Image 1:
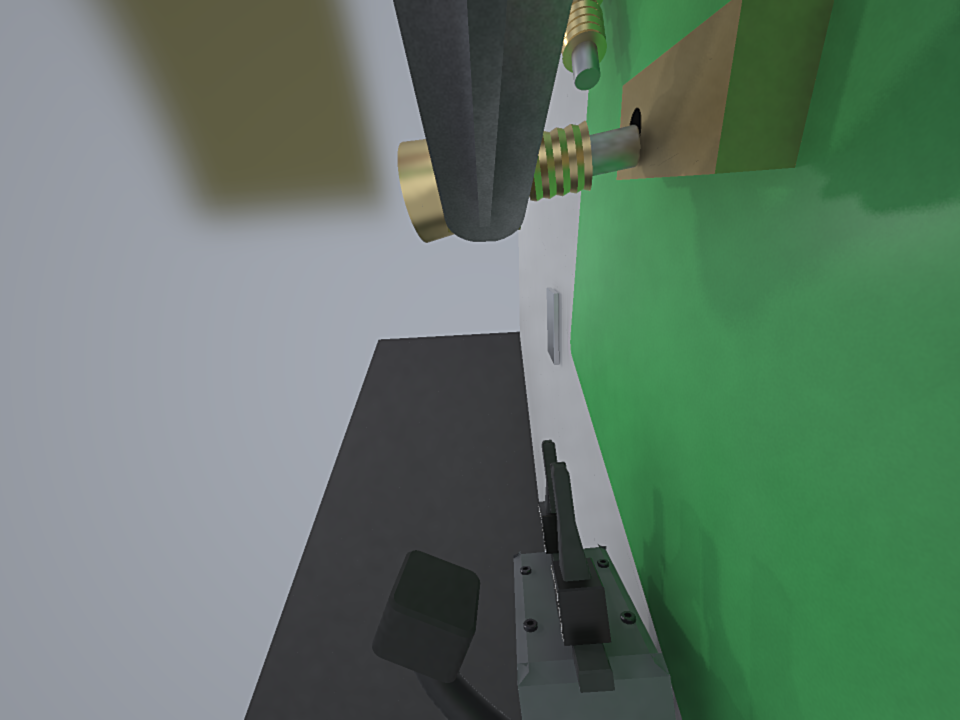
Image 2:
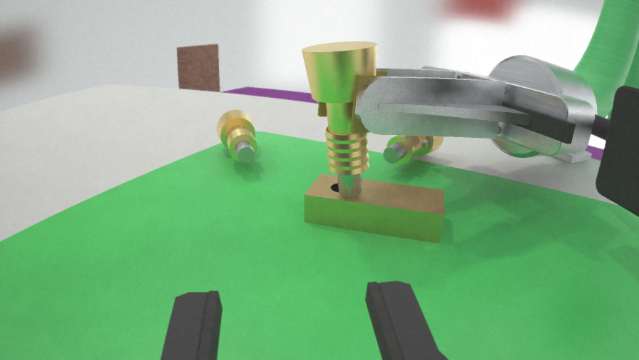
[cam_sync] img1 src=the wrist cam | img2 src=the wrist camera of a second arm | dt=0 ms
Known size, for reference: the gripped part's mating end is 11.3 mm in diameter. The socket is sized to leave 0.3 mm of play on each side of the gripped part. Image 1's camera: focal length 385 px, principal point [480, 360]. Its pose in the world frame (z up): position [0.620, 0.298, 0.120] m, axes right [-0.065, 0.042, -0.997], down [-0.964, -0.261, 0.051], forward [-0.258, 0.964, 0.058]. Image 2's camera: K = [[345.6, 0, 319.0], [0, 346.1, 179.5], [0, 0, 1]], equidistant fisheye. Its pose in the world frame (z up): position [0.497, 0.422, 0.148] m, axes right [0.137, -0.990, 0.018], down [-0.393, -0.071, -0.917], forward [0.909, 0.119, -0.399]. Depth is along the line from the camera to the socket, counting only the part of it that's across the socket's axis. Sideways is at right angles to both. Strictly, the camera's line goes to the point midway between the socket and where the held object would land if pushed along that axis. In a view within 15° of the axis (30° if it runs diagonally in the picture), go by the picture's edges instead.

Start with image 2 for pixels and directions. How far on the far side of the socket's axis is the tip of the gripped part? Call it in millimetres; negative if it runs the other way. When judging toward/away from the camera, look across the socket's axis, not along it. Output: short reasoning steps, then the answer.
Image 2: tip at [350, 191], socket at [342, 187]
Image 1: tip at [635, 146], socket at [634, 130]
Let g be the gap along the axis, d the offset away from image 2's camera, and s the offset to the right in image 2
s ≈ 4.0 mm
In image 2 it looks -1.4 mm out along the axis: 0.91 g + 0.42 d - 0.01 s = -1.4
In image 1 it looks 4.1 mm across the axis (down is positive): -0.96 d - 0.29 s = 4.1
Solving: g = 1.0 mm, d = -5.5 mm
Answer: -5.5
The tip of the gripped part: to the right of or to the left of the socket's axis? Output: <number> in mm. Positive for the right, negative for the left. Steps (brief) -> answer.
Tip at [350, 191], socket at [342, 187]
Gap along the axis ≈ 1.0 mm
Pushed straight in, it lands at [350, 192]
Its miss has a component of 8.2 px to the right
Scale that way ≈ 2.03 px/mm
Offset = 8.2 / 2.03 = 4.0 mm
Answer: 4.0
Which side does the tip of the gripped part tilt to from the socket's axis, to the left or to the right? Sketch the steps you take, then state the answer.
Tip at [350, 191]
50 mm back along its center line: [343, 89]
If it were straight, that would be at [355, 87]
The difference has a component of 12.4 px to the left
At about 2.32 px/mm, that's 12.4 / 2.32 = 5.3 mm
Its rear end leans asin(5.3 / 50) = 6° that way, so its tip points to the right
Answer: Right
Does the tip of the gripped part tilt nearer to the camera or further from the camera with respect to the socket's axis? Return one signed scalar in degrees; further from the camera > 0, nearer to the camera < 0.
6
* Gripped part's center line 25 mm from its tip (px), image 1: [550, 164]
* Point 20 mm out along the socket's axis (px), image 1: [568, 135]
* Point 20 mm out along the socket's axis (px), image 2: [344, 149]
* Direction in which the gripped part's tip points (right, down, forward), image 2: [0.10, 0.87, 0.48]
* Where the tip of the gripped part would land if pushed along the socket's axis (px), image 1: [638, 145]
